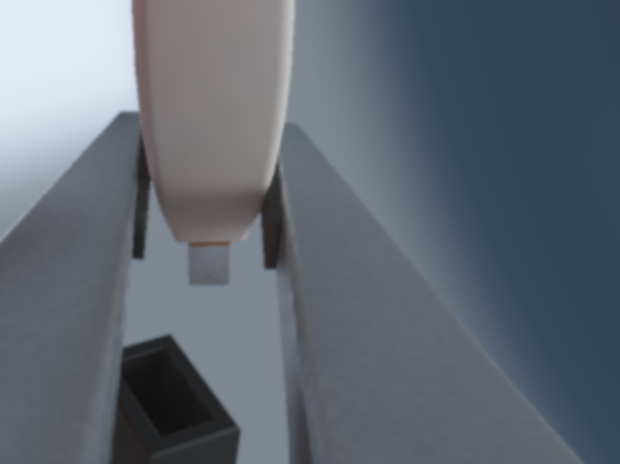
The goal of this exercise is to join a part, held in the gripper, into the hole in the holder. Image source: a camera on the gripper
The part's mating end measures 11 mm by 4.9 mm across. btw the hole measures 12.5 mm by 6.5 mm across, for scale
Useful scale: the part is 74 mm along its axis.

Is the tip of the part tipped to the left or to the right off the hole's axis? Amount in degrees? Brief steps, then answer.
Tip at (207, 254)
30 mm back along its center line: (206, 62)
If it were straight, that would be at (229, 41)
The difference has a component of 20.4 px to the left
At about 8.98 px/mm, that's 20.4 / 8.98 = 2.3 mm
Its rear end leans asin(2.3 / 30) = 4° that way, so its tip points to the right
Answer: right, 4°
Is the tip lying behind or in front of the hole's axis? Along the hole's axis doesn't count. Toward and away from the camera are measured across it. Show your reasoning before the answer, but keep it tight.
Tip at (207, 254), hole at (161, 389)
Gap along the axis ≈ 5.7 mm
Pushed straight in, it lands at (203, 290)
Its miss has a component of 102.7 px away from the viewer
Scale that way ≈ 5.45 px/mm
Offset = 102.7 / 5.45 = 18.8 mm
Answer: behind
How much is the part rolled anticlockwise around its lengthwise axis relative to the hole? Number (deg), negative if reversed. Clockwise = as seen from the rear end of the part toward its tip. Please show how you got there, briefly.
Across its tip, its midline runs from (188, 255) to (225, 254)
Matched to the hole, that would run from (190, 261) to (223, 248)
So it's rolled about 26° clockwise
Answer: -26
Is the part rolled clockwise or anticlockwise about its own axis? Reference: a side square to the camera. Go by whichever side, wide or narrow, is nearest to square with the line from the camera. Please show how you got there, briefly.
Across its tip, its midline runs from (188, 255) to (225, 254)
Square to the camera, that would run from (188, 254) to (225, 254)
So it's rolled about 2° anticlockwise
Answer: anticlockwise
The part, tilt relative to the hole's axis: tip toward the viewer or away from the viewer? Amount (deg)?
away, 9°
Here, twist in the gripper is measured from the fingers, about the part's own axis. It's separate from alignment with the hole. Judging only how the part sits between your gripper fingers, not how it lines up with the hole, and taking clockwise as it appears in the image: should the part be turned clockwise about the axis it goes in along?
Yes
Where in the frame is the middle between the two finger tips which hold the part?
(207, 133)
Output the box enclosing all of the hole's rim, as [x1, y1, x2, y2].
[113, 348, 212, 435]
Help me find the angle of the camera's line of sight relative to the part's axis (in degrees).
44°
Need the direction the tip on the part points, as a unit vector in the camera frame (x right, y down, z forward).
[0.03, 0.78, 0.62]
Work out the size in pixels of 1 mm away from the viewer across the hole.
6.2
